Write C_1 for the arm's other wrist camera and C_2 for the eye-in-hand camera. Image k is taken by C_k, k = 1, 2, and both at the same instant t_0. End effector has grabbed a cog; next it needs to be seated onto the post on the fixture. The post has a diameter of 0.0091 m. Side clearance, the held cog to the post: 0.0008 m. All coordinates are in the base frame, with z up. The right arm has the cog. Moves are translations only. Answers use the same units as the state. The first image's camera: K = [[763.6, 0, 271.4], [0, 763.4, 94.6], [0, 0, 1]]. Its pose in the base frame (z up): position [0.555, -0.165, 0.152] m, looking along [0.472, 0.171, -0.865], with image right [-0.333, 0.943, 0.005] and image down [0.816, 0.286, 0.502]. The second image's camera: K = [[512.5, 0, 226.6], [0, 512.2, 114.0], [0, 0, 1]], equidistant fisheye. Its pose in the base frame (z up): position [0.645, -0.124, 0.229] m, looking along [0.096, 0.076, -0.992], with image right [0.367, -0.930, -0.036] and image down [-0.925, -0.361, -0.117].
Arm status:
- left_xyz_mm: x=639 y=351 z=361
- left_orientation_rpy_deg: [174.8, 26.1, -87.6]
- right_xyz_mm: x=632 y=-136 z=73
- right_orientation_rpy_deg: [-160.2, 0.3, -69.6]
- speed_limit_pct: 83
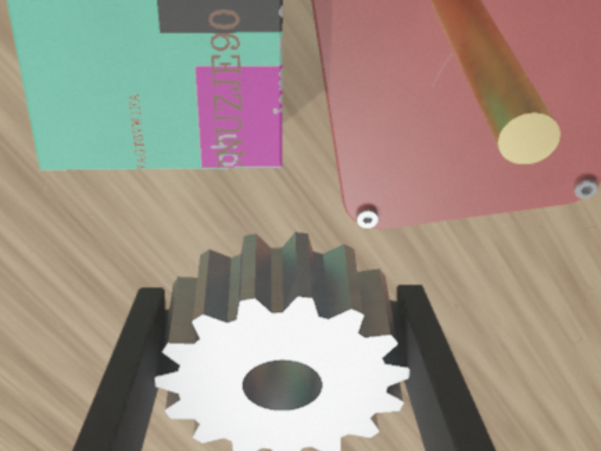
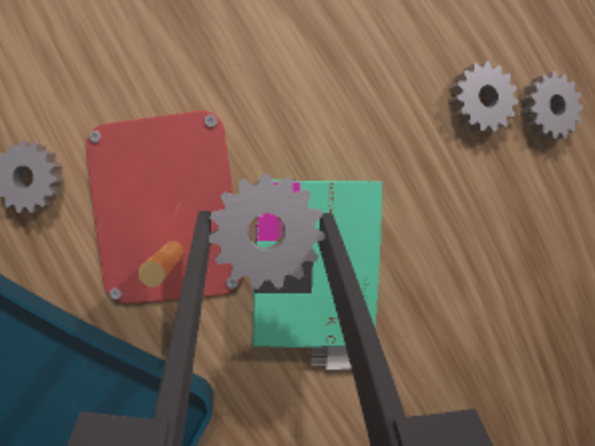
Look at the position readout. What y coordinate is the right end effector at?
-136

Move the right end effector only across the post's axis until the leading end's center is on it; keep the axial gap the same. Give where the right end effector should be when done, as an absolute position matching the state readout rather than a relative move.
x=602 y=-107 z=73
